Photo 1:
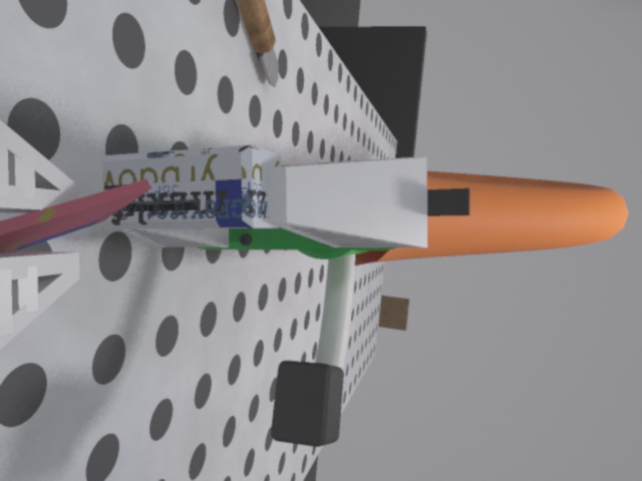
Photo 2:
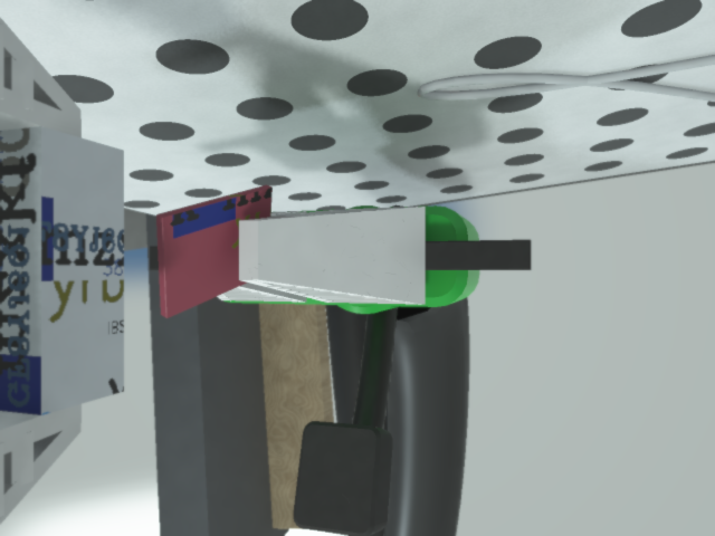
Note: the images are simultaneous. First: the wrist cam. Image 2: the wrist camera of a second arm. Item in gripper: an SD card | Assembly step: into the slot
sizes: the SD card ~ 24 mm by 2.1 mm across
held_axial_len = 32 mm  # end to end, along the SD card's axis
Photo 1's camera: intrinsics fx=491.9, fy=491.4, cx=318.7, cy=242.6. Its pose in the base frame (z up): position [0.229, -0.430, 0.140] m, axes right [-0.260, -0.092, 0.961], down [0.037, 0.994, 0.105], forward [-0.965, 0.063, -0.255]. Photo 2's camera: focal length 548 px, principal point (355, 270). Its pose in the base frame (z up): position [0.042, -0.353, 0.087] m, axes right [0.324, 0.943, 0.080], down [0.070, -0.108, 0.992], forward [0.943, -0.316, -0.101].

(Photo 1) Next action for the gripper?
Swing the SD card's rear end 20° toward the top of the picture and 17° to the near side, pivoting on its leading end. Roll it 19° clockwise, as seen from its rear end. Move the SD card 3.6 mm to the far side. Then push it straight in.

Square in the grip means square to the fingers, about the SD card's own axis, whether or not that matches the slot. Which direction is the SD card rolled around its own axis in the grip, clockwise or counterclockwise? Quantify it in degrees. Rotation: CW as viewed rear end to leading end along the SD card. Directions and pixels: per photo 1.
16° counterclockwise

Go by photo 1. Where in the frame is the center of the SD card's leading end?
(123, 202)

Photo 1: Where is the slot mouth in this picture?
(155, 205)

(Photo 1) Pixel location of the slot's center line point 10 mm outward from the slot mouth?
(127, 204)

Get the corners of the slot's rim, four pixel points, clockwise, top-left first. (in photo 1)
(115, 202), (198, 199), (199, 210), (115, 212)

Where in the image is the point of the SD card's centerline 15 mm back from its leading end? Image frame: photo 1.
(54, 223)

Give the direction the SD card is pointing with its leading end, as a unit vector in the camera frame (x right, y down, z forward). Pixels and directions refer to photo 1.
[0.58, -0.34, 0.74]

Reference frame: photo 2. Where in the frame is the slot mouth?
(106, 249)

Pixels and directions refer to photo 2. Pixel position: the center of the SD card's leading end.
(161, 268)

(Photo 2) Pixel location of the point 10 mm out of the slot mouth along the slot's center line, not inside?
(143, 250)

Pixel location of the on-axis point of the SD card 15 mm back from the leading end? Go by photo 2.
(216, 249)

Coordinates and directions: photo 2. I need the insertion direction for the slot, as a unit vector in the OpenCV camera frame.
[-0.32, 0.00, -0.95]

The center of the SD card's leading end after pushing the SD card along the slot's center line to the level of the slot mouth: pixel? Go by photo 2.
(105, 268)

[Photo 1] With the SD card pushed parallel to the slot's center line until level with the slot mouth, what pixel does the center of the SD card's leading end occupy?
(168, 205)
